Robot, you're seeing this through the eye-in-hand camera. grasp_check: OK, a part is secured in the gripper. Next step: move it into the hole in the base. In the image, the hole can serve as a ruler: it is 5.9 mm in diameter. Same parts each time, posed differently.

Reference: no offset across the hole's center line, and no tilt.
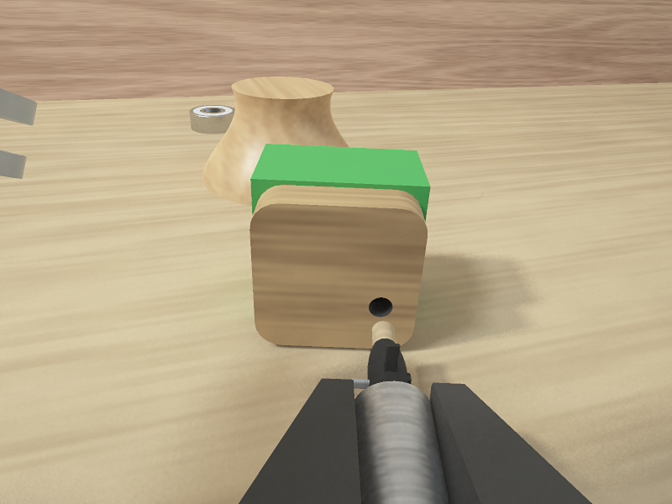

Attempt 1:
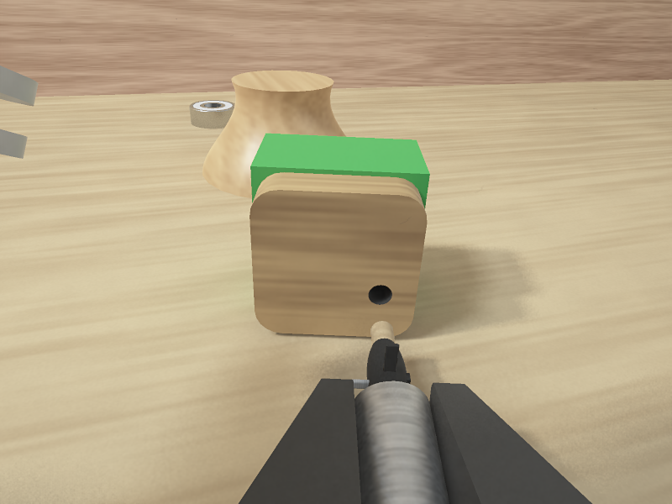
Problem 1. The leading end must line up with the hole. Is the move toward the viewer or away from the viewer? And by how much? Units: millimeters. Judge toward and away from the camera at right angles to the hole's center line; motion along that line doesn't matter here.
2.4 mm toward

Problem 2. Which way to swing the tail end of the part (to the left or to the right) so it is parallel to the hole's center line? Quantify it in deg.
0.3° left

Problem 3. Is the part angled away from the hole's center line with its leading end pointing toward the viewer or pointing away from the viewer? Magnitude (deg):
0.1° toward

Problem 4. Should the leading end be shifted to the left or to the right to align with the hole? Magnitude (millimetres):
0.4 mm right

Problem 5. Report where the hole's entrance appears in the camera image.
(380, 294)

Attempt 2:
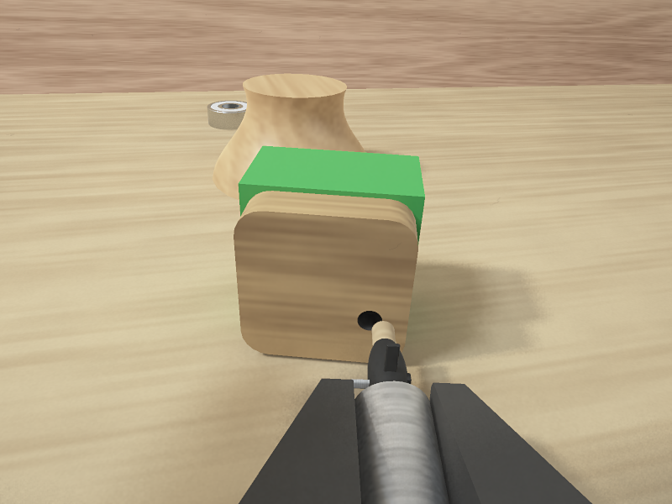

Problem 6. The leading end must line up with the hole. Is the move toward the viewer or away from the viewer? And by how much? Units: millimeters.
0.3 mm toward

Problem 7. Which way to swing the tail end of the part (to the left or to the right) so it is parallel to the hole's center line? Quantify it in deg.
4.0° left

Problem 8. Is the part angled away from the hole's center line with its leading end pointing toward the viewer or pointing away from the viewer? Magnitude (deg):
0.6° away

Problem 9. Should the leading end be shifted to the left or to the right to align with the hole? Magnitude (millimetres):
3.1 mm left

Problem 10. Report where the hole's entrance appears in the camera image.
(369, 320)

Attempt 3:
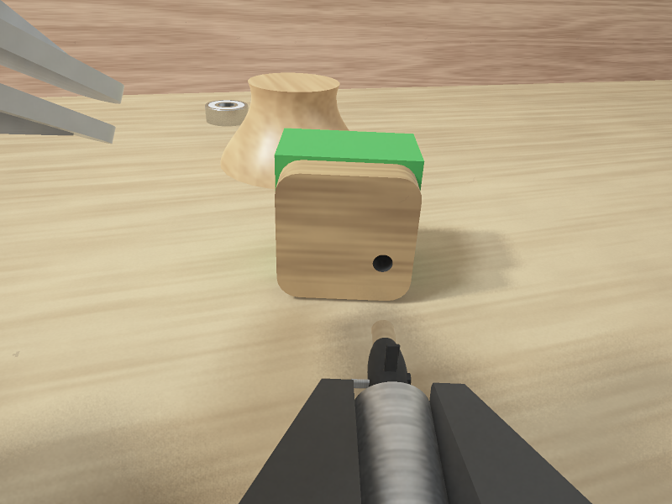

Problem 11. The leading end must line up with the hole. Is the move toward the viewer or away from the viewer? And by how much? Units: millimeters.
3.7 mm away

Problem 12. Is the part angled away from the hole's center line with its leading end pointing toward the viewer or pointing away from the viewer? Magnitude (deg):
0.9° toward

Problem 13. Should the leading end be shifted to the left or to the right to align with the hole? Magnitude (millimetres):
1.9 mm right

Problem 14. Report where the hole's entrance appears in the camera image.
(382, 263)

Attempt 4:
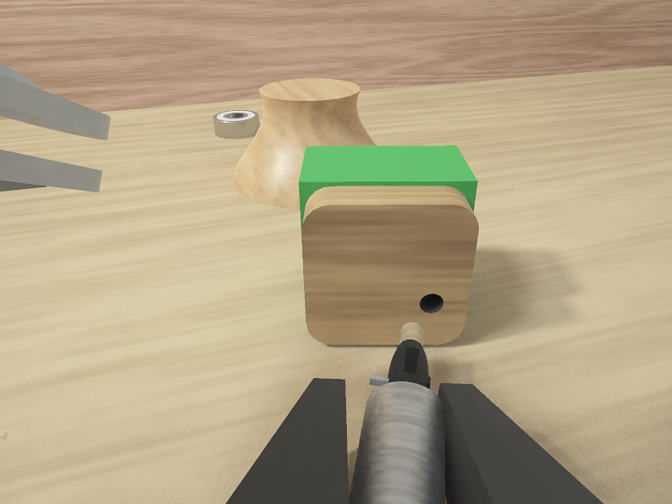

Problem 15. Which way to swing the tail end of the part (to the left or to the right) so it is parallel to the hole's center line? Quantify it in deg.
9.5° right

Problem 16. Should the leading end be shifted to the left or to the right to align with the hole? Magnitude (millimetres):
5.7 mm right

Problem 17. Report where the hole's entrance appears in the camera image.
(431, 303)

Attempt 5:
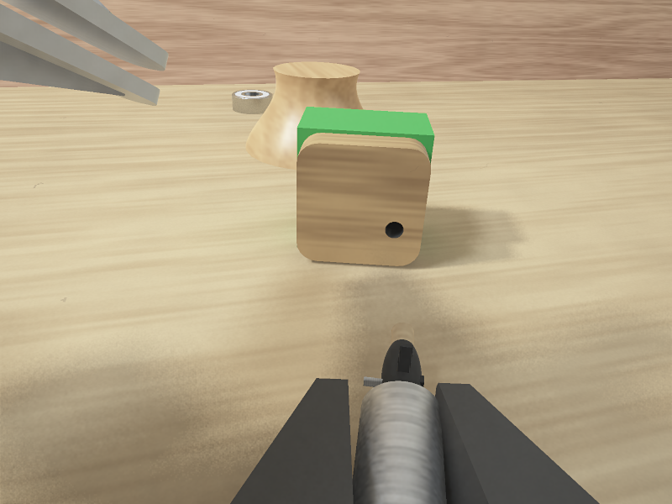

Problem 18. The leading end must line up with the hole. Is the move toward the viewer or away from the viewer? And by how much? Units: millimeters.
0.2 mm toward

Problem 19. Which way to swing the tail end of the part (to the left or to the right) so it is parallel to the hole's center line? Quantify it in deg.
4.0° right

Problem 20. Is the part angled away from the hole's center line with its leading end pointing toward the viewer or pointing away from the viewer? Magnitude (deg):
0.8° away

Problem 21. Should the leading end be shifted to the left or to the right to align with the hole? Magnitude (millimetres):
0.0 mm

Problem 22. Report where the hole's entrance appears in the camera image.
(394, 230)

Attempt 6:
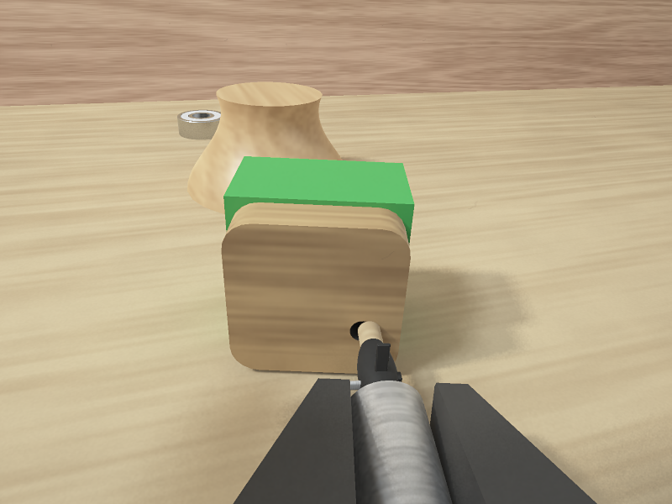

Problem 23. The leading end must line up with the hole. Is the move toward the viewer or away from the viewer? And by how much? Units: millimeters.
0.6 mm away

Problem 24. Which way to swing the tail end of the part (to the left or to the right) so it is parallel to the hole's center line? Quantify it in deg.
4.7° left

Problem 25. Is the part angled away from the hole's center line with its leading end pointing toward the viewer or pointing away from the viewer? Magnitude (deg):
0.0°

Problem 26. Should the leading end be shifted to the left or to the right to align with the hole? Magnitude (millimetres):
1.5 mm left

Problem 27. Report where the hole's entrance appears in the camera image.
(362, 331)

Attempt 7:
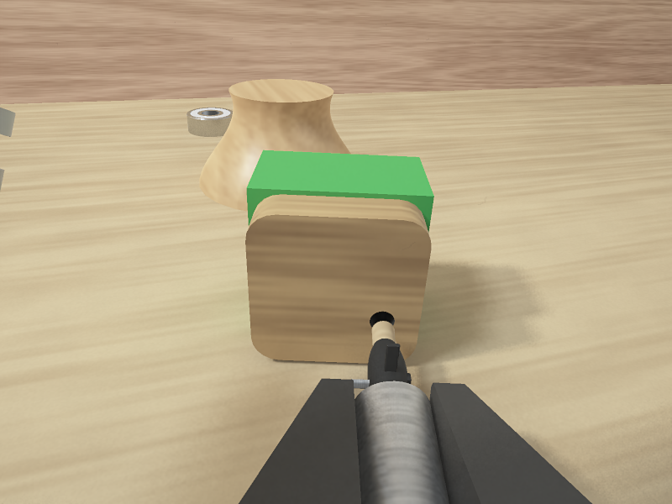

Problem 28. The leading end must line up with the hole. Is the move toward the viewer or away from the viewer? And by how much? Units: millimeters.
0.0 mm

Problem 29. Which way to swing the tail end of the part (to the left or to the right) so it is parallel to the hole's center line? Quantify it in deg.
0.0°

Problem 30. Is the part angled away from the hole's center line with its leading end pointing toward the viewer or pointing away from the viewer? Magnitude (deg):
0.0°

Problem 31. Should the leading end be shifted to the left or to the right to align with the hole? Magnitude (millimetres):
0.0 mm

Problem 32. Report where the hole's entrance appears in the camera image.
(382, 321)
